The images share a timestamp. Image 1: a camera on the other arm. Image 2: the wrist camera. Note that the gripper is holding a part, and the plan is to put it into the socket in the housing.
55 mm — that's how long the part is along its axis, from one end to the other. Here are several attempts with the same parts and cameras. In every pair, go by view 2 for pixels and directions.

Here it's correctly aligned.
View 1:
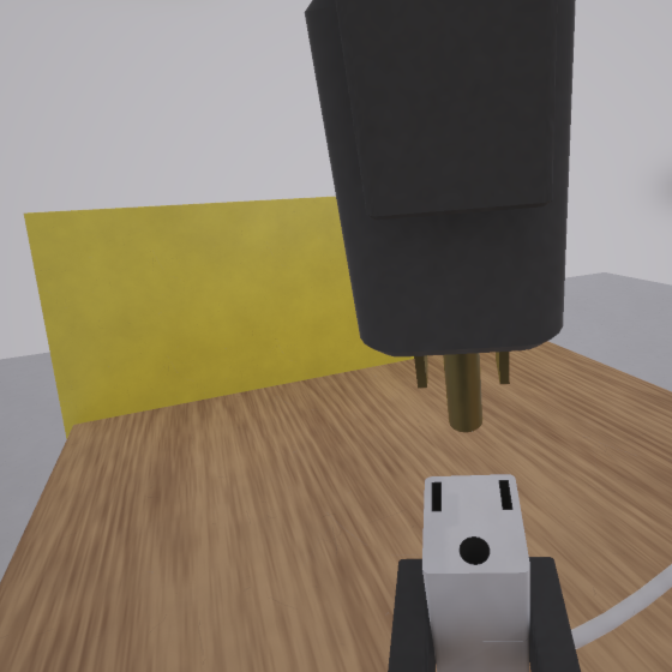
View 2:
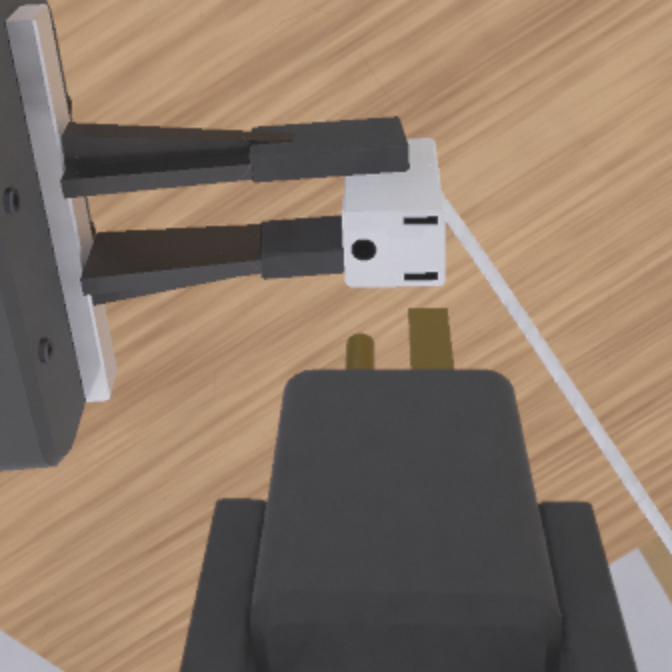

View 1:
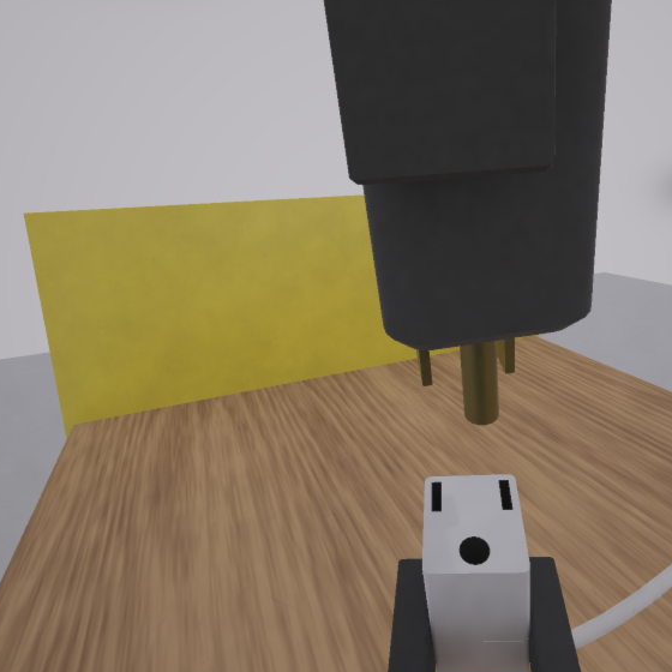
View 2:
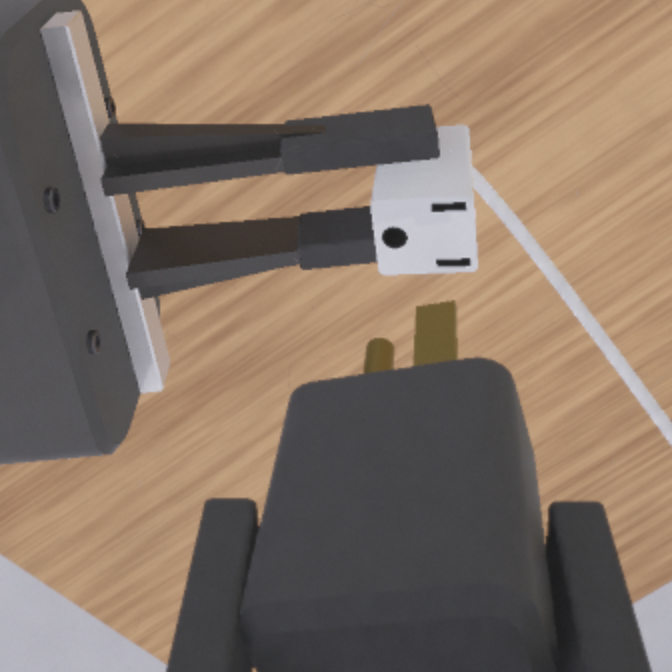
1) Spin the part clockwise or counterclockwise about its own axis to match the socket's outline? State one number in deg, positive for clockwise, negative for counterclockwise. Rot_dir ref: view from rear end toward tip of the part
9

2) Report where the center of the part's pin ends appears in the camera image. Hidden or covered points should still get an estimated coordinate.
[415, 341]

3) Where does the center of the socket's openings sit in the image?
[424, 236]
